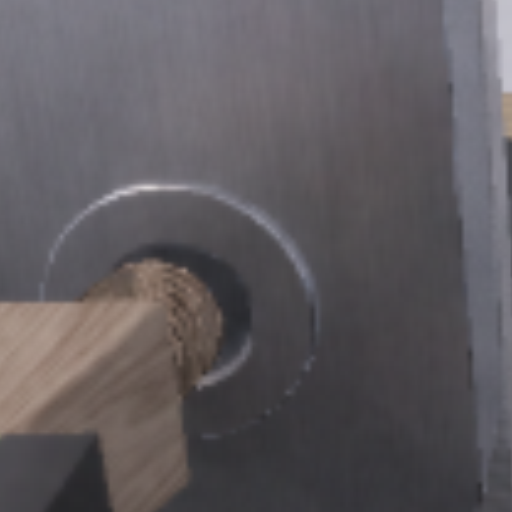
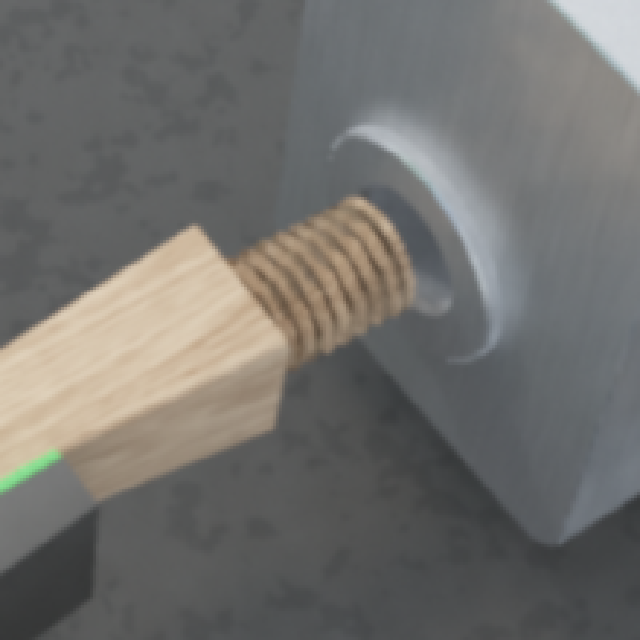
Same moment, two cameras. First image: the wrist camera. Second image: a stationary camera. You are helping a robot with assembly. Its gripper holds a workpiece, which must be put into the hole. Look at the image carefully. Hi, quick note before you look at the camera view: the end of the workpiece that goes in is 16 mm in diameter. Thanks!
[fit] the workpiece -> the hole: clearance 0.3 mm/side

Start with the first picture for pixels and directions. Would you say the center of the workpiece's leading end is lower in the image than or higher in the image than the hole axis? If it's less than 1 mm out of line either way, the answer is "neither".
neither
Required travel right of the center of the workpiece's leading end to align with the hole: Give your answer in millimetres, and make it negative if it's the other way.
1
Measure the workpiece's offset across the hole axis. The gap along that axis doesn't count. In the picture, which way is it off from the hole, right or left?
left
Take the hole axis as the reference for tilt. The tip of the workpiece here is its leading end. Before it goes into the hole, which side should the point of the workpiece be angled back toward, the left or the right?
It should be angled back toward the left.
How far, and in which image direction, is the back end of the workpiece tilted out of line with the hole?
1.8° to the left
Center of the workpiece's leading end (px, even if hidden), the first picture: (159, 323)
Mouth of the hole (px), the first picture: (178, 315)
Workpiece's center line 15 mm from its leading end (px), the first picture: (105, 372)
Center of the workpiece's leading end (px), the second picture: (378, 253)
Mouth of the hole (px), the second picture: (404, 249)
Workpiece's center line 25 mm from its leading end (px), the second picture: (210, 340)
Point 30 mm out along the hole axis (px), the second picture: (206, 362)
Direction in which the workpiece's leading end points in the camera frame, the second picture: [0.85, -0.41, 0.34]
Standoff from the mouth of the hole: 3 mm
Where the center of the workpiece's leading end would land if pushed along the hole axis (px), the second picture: (398, 241)
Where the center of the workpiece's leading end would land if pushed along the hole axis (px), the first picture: (168, 314)
